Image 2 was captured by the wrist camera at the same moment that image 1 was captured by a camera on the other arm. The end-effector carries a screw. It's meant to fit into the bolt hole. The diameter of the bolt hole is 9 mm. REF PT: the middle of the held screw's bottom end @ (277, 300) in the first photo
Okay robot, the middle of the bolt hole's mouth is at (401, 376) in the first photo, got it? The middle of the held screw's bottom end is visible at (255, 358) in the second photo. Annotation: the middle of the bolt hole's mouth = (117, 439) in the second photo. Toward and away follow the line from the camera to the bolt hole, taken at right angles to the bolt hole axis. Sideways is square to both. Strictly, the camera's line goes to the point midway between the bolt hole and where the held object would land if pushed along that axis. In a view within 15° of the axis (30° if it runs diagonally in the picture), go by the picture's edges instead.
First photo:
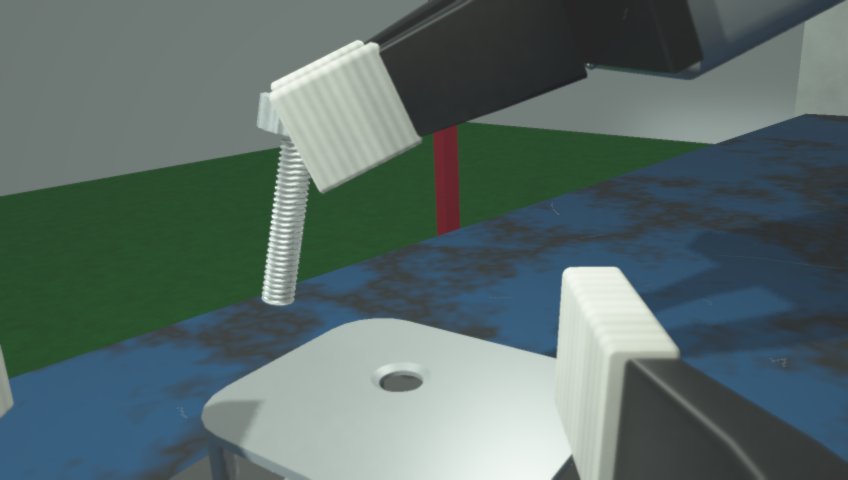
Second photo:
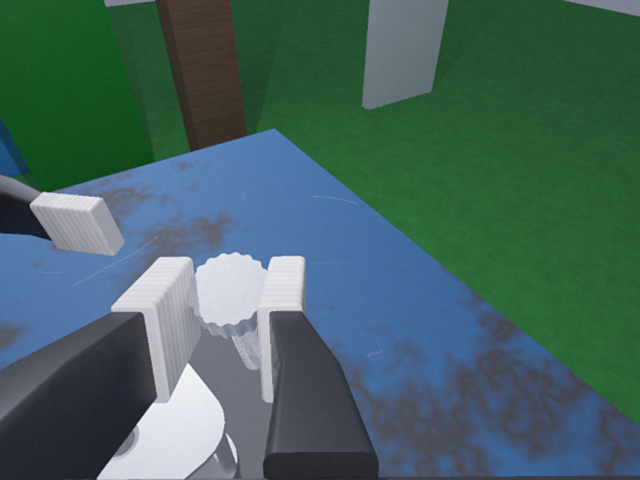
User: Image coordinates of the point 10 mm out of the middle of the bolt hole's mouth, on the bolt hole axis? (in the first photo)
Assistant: (398, 330)

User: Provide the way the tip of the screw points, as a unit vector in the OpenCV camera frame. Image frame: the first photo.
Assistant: [-0.18, 0.95, 0.26]

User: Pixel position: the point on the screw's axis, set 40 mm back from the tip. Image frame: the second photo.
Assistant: (234, 303)

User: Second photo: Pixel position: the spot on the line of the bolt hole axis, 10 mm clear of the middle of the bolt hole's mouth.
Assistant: (105, 424)

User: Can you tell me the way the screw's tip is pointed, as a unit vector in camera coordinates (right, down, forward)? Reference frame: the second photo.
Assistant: [0.00, 0.58, 0.82]

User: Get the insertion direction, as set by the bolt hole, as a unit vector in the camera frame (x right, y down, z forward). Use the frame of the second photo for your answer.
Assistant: [0.00, 0.74, 0.67]

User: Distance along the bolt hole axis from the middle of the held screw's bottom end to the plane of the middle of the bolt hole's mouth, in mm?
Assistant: 4.4 mm

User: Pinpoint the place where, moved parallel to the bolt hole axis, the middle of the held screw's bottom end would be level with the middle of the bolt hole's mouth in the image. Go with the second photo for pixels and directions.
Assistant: (256, 365)

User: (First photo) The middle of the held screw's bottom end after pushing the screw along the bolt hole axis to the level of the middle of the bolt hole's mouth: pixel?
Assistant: (279, 317)

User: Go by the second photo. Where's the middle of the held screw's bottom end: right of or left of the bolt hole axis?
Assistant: Right

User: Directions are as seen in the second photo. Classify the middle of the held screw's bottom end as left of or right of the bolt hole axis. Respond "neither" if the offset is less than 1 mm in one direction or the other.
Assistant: Right

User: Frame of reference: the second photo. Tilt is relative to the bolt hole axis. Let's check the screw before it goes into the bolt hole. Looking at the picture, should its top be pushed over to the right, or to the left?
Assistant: Right

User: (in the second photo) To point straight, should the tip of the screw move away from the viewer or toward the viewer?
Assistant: toward

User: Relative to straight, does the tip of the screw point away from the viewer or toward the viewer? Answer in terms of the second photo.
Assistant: away

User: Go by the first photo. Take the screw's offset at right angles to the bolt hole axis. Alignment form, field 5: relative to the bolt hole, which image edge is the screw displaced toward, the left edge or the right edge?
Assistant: Left edge

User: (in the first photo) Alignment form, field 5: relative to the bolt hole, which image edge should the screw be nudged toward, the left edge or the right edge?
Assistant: Right edge
